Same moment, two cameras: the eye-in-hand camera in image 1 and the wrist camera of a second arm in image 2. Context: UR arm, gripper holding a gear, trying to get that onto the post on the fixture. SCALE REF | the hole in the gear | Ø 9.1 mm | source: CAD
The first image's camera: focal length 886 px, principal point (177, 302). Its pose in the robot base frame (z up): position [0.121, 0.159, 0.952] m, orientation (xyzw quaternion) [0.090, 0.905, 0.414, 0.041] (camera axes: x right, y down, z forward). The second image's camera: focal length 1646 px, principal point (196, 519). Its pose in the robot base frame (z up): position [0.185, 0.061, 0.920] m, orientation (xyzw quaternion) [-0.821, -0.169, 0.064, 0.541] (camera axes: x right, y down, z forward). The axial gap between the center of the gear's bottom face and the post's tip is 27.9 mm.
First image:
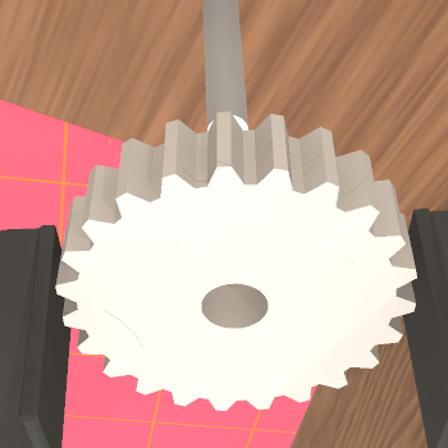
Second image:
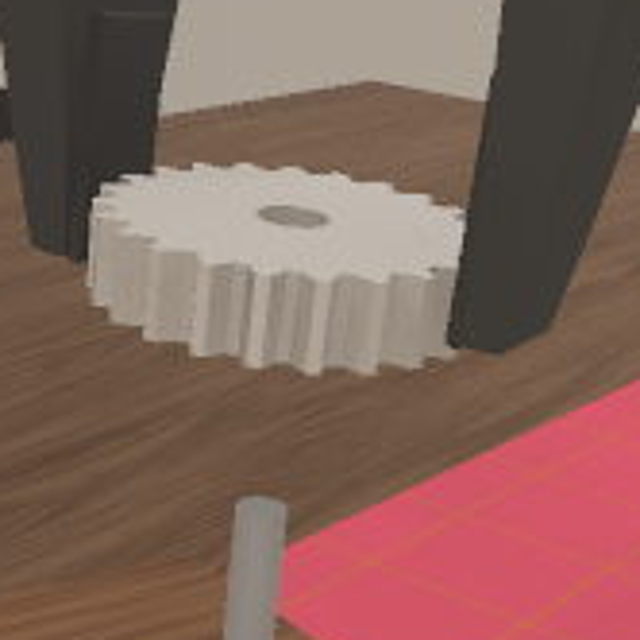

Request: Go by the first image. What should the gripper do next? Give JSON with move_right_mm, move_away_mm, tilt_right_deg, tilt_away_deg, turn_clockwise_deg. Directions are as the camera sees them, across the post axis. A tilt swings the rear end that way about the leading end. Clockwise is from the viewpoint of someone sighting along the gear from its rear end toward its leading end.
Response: {"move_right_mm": 0.2, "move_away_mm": 0.4, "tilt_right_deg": 2, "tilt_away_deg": 2, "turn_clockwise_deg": 0}
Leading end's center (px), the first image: (233, 251)
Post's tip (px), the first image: (228, 131)
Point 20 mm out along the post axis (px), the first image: (233, 215)
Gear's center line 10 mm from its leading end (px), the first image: (234, 303)
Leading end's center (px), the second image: (282, 301)
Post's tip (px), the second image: (261, 507)
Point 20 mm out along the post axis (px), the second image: (276, 360)
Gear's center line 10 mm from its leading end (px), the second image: (292, 221)
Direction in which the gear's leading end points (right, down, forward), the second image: [-0.09, 0.89, 0.44]
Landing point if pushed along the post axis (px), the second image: (261, 508)
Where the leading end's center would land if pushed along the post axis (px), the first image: (226, 129)
